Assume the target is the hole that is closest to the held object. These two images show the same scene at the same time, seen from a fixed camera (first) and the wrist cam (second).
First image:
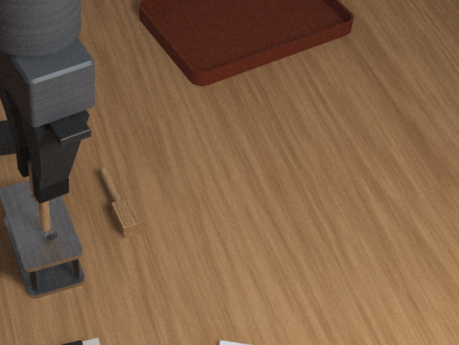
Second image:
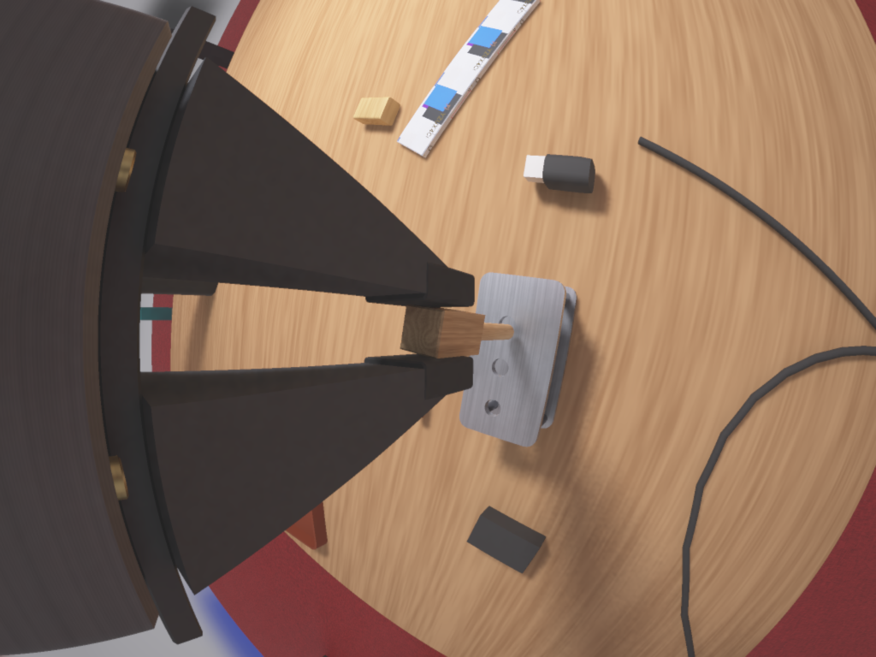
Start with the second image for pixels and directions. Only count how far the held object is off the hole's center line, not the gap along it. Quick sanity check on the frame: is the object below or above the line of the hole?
Below
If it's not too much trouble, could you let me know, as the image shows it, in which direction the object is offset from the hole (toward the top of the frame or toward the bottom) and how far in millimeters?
Toward the bottom of the frame, 3.0 mm
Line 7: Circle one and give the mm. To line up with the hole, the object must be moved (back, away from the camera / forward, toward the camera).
Back, away from the camera, 2.2 mm
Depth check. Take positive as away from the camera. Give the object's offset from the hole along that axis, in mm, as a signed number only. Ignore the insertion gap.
-2.2
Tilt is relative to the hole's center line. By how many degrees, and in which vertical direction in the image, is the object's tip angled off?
2° down
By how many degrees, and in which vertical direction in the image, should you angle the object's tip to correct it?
2° up
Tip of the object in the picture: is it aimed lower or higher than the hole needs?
lower
